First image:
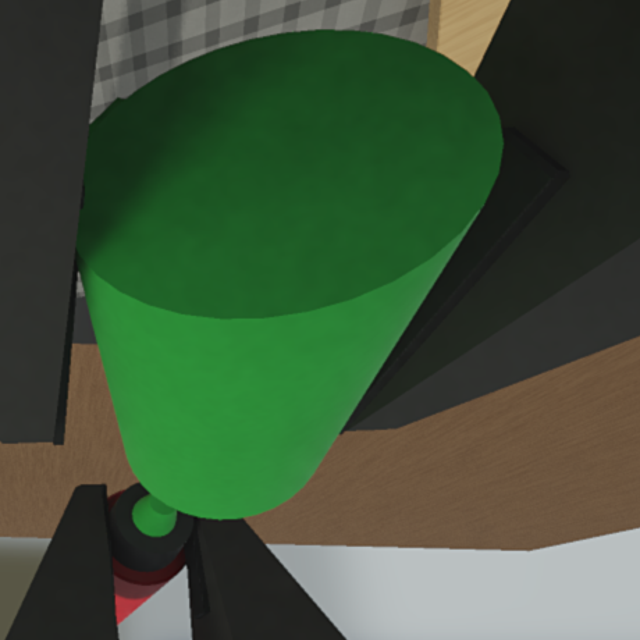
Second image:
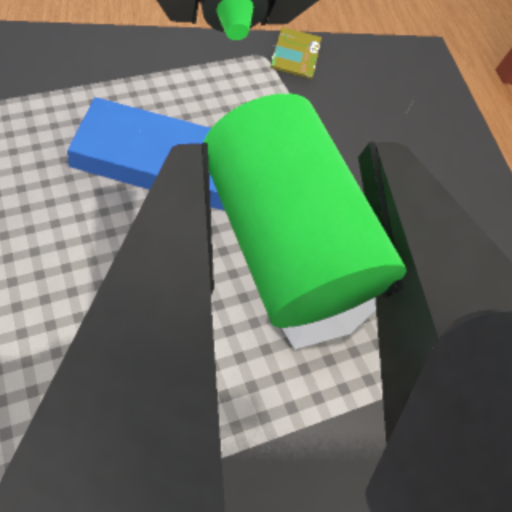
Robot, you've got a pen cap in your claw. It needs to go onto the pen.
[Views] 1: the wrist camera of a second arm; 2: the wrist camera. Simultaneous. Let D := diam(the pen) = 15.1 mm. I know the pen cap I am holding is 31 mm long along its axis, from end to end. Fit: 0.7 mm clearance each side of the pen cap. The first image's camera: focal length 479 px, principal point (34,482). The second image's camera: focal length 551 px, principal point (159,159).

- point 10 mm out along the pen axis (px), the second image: (241,69)
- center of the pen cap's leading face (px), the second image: (256,132)
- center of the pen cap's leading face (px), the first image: (218,430)
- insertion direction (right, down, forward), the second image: [0.00, -0.84, 0.54]
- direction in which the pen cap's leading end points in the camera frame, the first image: [0.28, 0.36, 0.89]
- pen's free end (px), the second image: (237,32)
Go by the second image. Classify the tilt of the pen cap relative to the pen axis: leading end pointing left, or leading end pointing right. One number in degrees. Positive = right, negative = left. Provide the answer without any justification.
-16
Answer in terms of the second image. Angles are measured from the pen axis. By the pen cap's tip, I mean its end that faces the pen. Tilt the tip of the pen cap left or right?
Right
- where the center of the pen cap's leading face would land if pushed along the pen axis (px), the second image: (243,23)
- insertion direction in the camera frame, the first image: [0.00, 0.41, 0.91]
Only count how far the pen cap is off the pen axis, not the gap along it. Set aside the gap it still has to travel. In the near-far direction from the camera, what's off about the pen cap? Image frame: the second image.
It's too near the camera.
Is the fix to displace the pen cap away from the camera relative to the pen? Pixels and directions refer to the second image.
Yes
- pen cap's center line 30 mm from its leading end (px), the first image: (253,172)
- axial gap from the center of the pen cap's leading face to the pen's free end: 26.5 mm
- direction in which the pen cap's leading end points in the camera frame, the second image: [-0.28, -0.80, 0.53]
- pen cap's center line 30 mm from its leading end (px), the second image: (335,293)
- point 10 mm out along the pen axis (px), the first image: (181,475)
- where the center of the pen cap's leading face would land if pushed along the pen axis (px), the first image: (159,514)
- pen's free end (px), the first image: (163,501)
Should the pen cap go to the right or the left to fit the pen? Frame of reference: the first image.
It should go to the right.
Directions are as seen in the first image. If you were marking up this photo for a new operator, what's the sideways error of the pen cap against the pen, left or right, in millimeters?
Left, 0.9 mm
